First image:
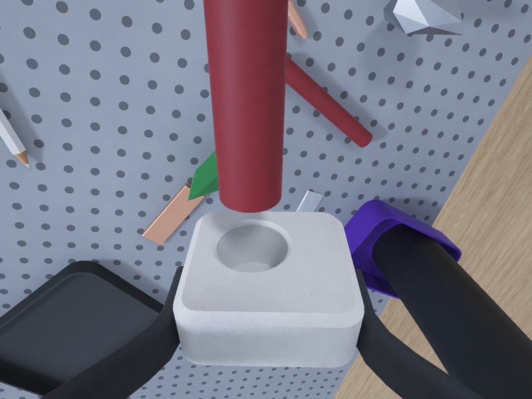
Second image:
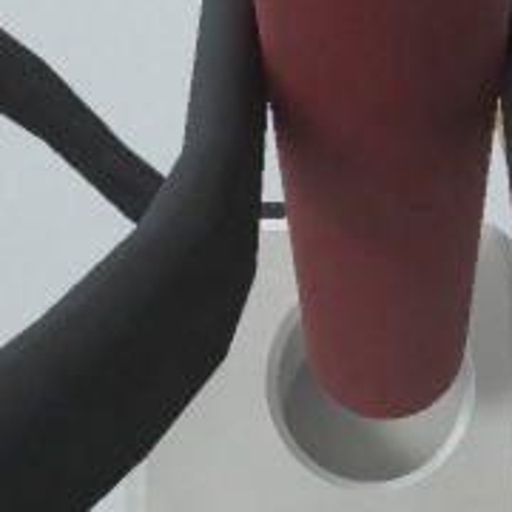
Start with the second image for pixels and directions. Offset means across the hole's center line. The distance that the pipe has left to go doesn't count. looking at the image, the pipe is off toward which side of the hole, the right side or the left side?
the right side

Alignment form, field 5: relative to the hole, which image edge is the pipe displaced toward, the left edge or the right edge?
Right edge
